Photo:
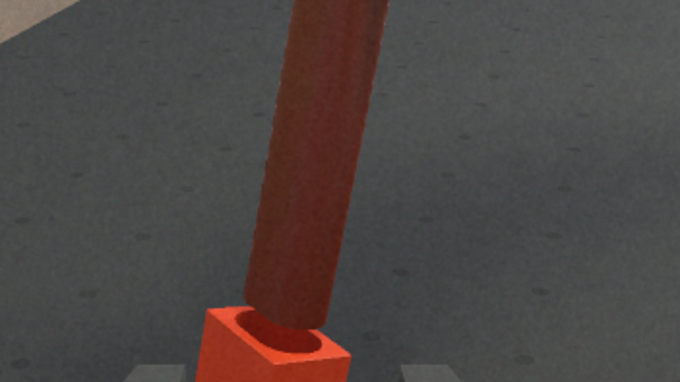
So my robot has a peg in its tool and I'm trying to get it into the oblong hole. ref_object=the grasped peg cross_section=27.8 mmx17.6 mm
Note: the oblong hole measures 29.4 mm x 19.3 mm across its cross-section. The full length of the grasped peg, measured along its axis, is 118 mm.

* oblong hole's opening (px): [278, 331]
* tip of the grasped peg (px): [283, 309]
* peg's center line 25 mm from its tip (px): [299, 224]
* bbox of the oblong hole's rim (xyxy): [234, 309, 322, 354]
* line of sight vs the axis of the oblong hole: 67 degrees
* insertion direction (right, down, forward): [-0.18, 0.91, 0.37]
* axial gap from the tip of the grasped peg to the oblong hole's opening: 7 mm
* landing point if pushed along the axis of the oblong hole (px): [279, 331]
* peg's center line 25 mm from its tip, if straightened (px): [300, 224]
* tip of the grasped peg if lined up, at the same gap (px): [282, 309]
